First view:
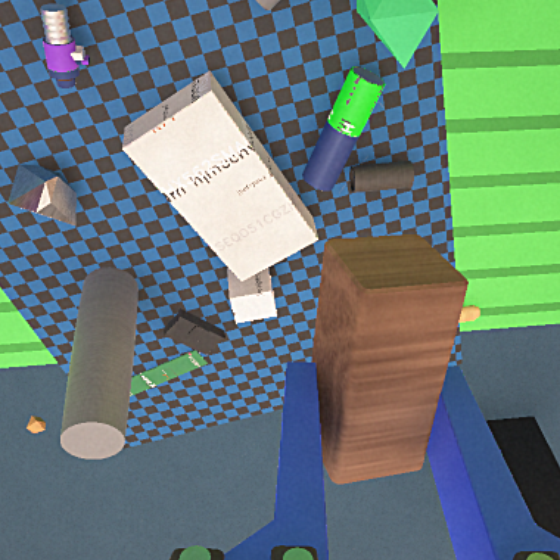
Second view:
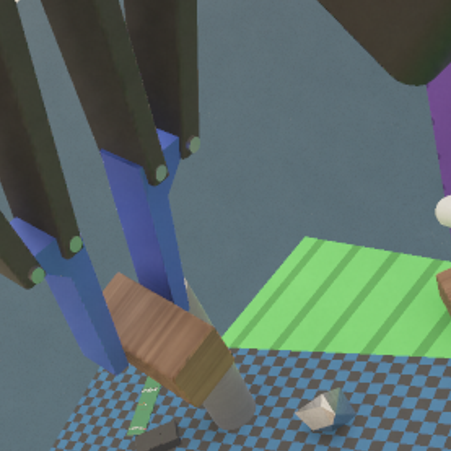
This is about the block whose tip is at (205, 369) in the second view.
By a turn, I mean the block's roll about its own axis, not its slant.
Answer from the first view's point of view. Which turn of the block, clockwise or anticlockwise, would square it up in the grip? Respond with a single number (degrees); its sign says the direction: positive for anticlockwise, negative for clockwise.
-17
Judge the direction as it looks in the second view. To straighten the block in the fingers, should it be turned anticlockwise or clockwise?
Clockwise
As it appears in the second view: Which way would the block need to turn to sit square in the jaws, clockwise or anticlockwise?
Clockwise
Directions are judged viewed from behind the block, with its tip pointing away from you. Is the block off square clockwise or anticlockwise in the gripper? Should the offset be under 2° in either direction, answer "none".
Clockwise
